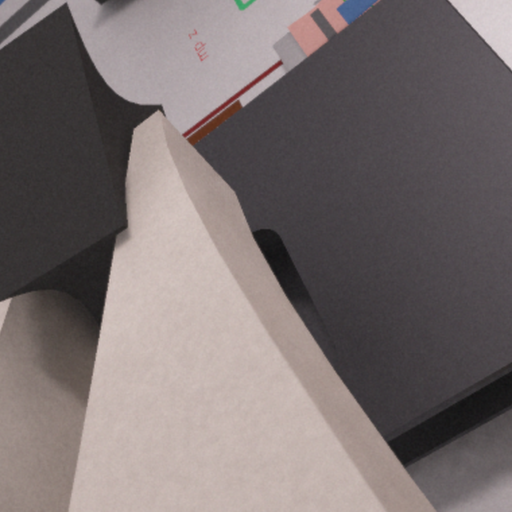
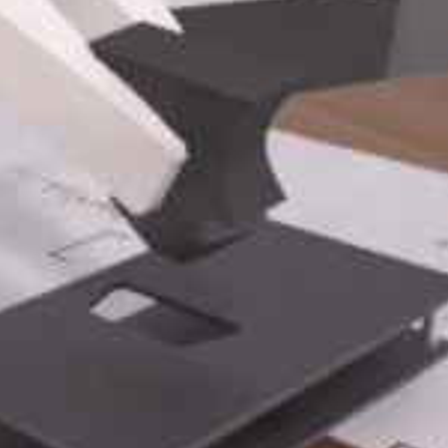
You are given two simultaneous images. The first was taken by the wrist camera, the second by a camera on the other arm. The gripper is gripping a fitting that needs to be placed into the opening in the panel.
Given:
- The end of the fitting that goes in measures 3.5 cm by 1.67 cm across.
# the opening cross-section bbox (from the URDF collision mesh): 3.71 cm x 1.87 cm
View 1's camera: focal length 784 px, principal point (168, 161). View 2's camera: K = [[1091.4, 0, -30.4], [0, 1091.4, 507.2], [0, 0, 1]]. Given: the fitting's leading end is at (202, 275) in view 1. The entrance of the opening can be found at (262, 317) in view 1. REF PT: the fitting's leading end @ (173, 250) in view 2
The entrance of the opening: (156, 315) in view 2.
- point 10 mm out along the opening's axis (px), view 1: (231, 301)
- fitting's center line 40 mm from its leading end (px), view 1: (43, 140)
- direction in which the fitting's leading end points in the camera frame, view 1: [0.52, 0.52, 0.68]
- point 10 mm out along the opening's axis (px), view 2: (160, 274)
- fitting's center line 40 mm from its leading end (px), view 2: (192, 67)
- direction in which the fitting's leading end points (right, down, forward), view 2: [0.04, 0.72, 0.69]
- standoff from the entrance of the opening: 16.5 mm
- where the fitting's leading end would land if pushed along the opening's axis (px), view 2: (167, 319)
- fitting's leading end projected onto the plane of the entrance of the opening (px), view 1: (255, 302)

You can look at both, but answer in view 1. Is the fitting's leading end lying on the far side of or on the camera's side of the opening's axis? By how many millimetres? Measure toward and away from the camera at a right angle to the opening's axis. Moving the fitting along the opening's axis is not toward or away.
far side, 2.5 mm

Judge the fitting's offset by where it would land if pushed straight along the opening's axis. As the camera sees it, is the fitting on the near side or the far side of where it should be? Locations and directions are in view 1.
the far side

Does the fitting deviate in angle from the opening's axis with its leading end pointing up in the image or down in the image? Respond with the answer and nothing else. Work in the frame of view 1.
down

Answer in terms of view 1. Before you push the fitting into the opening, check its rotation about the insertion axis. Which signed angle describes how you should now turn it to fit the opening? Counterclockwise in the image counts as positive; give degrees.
+1.6°

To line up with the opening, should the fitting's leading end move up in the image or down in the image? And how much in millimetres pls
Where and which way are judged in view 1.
down, 1.6 mm

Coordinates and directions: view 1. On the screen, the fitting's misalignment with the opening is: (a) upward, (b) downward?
(a) upward
